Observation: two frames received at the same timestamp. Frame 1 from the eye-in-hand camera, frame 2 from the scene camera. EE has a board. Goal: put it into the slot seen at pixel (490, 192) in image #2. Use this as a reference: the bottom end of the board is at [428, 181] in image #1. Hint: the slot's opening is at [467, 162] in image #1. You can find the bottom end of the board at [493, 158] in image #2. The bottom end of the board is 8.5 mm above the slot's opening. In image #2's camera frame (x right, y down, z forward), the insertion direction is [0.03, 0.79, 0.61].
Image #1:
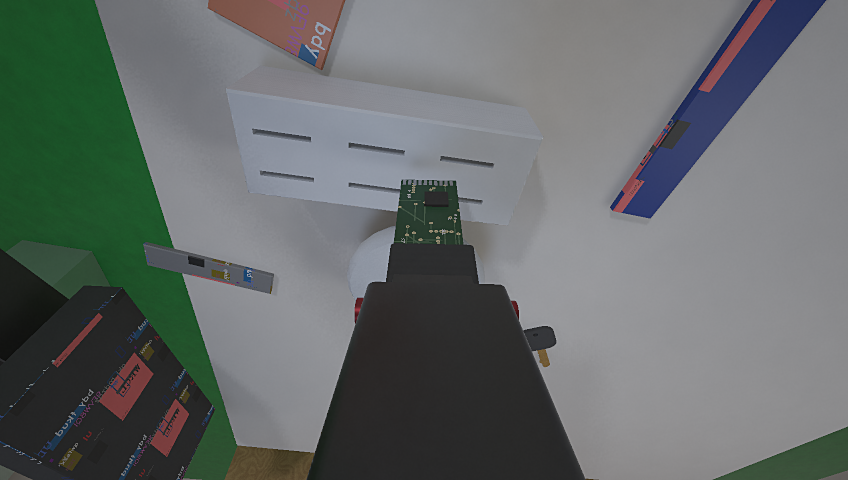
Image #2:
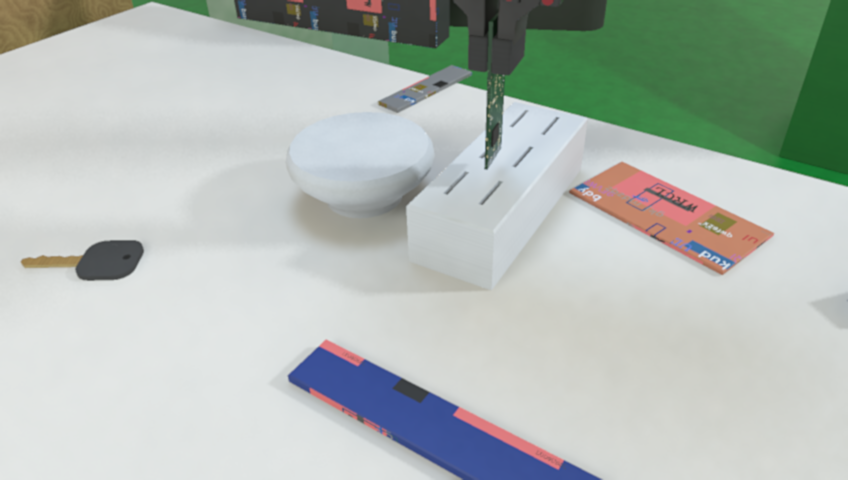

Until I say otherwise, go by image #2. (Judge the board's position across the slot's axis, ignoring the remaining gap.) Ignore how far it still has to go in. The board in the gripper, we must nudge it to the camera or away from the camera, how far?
To the camera, 16.0 mm.
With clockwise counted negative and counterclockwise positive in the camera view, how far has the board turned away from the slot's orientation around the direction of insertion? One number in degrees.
+7°
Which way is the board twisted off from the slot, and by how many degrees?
Counterclockwise, 7°
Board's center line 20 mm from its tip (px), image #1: [428, 211]
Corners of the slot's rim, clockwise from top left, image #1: [440, 155], [494, 163], [493, 168], [439, 160]
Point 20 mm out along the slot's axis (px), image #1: [471, 188]
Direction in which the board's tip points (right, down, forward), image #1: [0.01, -0.65, 0.76]
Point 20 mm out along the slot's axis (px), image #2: [492, 154]
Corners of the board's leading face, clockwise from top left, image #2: [498, 147], [501, 148], [487, 170], [484, 169]
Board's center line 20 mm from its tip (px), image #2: [494, 120]
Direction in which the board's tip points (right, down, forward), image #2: [0.03, 0.79, 0.61]
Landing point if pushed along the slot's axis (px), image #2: [492, 174]
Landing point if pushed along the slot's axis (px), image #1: [428, 170]
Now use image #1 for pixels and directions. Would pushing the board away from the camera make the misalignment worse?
Yes
